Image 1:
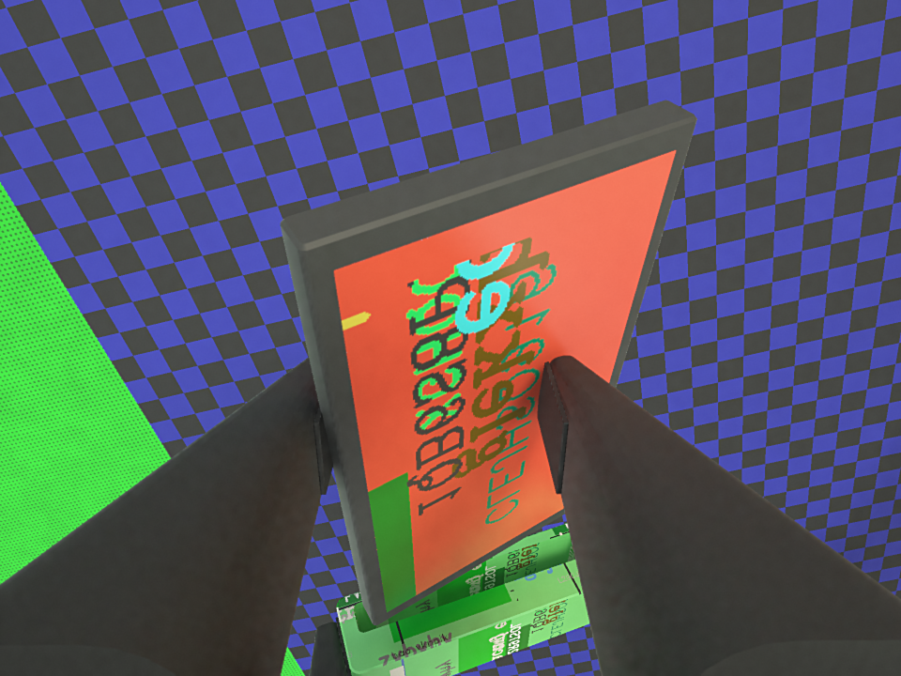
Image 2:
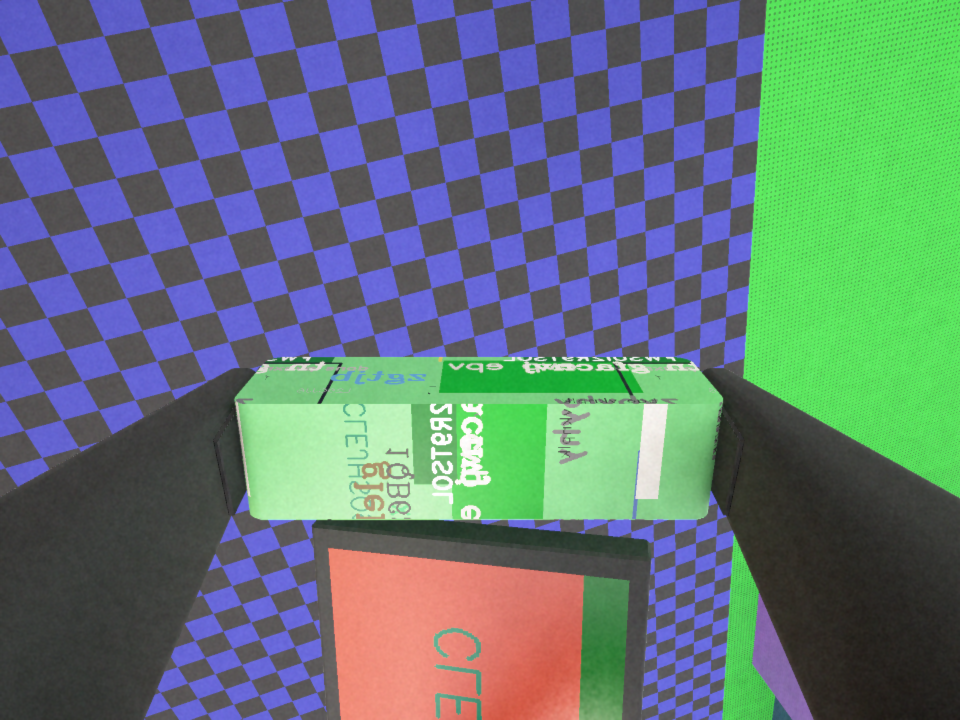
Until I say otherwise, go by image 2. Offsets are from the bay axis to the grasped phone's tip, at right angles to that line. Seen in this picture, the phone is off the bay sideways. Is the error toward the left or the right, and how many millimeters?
Toward the left, 1.9 mm
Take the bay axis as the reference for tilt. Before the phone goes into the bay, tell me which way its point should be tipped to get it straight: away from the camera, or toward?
Toward
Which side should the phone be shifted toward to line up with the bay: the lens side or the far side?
the lens side
